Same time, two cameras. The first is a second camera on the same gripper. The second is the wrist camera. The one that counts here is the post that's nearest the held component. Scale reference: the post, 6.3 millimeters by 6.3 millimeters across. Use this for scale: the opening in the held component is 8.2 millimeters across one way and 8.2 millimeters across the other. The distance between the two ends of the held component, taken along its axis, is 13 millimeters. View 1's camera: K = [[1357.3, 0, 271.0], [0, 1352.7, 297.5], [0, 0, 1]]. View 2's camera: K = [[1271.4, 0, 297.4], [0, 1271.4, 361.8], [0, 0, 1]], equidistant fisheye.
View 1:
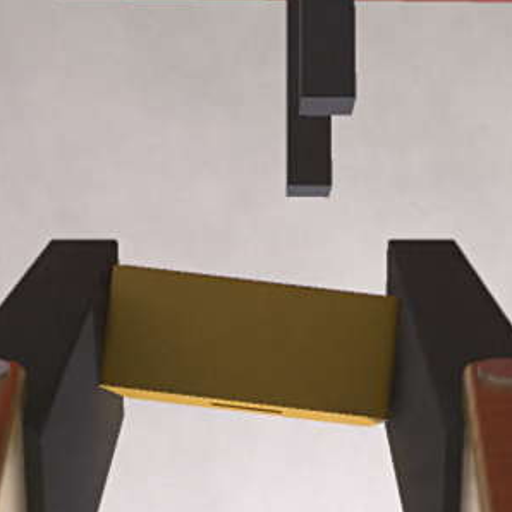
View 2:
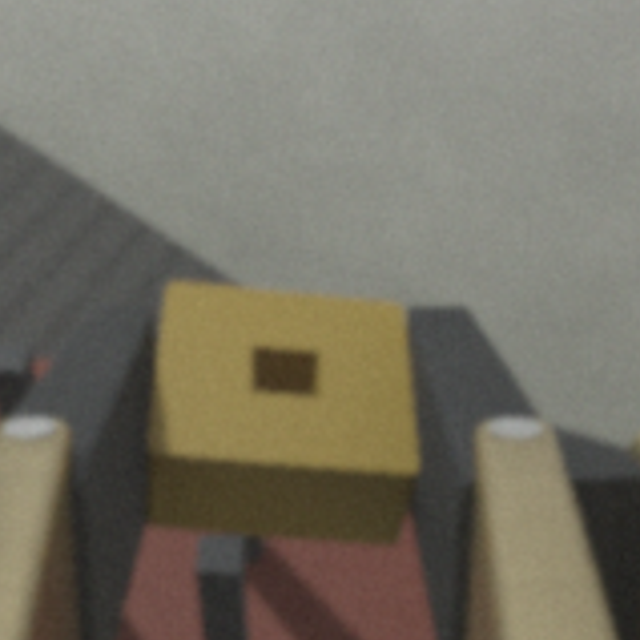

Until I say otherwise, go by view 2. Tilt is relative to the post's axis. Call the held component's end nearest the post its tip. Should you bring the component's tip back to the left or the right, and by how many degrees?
The right, 7.2°
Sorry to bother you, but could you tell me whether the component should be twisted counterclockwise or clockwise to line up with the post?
Clockwise
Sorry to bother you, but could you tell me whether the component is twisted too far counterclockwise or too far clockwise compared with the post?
Counterclockwise
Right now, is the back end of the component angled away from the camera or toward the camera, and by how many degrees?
Away from the camera, 3.8 degrees
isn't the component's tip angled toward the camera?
yes
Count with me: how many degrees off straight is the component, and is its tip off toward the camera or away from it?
3.8 degrees, toward the camera.
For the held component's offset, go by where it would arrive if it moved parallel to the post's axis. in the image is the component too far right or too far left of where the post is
too far right
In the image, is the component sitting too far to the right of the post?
Yes
